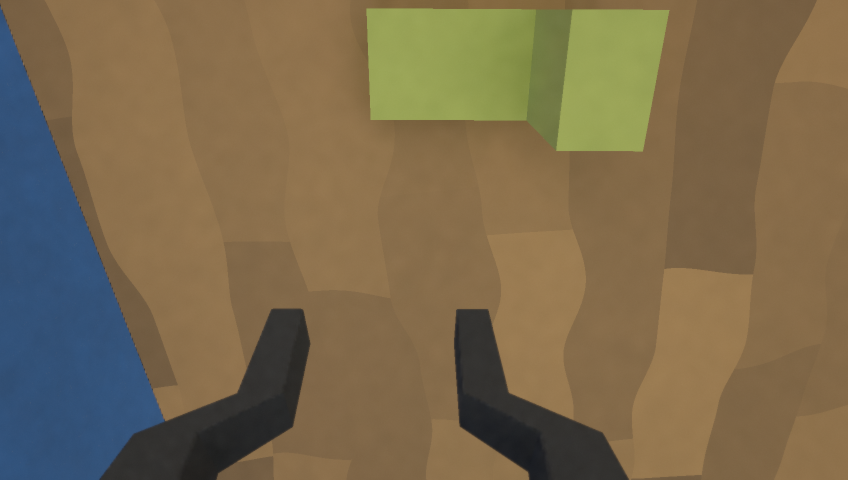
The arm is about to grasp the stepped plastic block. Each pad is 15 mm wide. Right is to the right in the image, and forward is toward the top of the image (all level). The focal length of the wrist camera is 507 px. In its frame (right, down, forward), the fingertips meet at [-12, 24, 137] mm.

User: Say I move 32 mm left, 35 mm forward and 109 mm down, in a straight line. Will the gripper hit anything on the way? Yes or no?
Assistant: No

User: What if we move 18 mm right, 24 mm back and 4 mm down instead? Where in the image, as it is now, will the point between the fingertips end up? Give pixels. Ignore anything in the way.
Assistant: [445, 385]

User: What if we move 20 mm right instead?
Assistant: [456, 327]

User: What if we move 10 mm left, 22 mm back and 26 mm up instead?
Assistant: [334, 466]

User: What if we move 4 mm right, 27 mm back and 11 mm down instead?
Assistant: [398, 377]

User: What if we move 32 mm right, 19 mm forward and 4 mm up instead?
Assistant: [505, 273]

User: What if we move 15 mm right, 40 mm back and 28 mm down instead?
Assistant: [431, 375]

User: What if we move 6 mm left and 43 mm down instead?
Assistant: [371, 257]
